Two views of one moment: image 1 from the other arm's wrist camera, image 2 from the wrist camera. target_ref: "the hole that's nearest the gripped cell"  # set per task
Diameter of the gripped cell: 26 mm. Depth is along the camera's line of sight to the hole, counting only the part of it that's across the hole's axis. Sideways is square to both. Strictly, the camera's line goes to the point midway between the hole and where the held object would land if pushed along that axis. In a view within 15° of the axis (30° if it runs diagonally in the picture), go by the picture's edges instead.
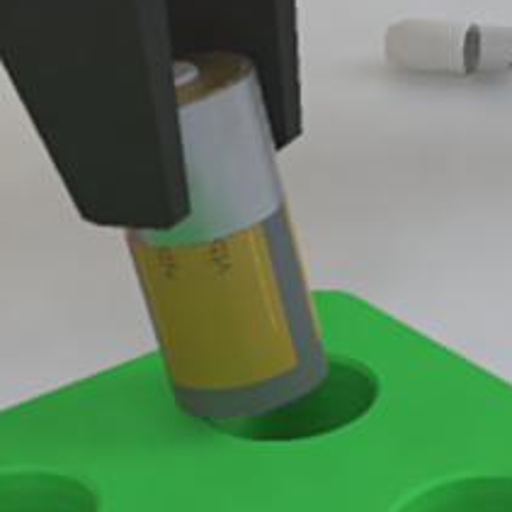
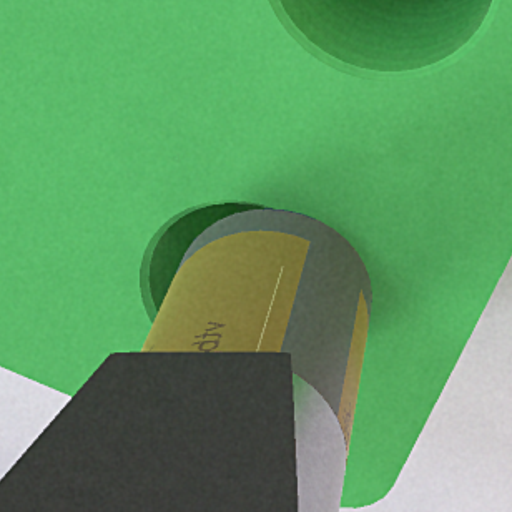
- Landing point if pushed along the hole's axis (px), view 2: (280, 281)
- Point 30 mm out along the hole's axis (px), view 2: (160, 456)
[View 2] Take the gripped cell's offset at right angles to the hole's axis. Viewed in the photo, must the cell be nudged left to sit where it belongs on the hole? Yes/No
Yes
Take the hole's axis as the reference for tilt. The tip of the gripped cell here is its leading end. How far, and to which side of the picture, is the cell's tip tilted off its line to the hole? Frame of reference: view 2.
6° to the left
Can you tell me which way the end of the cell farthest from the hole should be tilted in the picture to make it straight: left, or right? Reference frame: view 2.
Left
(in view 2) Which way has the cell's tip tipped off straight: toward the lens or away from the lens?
Away from the lens, by 4°.
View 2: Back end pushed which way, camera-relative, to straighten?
Away from the camera.
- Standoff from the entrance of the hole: 3 mm
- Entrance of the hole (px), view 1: (289, 394)
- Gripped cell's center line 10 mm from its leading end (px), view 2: (260, 339)
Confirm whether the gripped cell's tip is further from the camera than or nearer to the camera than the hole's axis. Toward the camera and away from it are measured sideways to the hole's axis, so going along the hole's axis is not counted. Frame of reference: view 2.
Nearer
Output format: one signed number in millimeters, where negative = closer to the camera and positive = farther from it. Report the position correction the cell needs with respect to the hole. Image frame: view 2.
5
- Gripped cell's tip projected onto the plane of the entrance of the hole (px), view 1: (254, 396)
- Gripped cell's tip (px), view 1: (251, 382)
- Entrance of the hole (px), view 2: (245, 296)
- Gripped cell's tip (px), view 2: (275, 293)
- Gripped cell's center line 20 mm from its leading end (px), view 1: (220, 268)
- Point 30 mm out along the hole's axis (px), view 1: (264, 223)
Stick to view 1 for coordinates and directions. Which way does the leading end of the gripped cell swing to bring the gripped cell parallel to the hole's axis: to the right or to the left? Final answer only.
Left
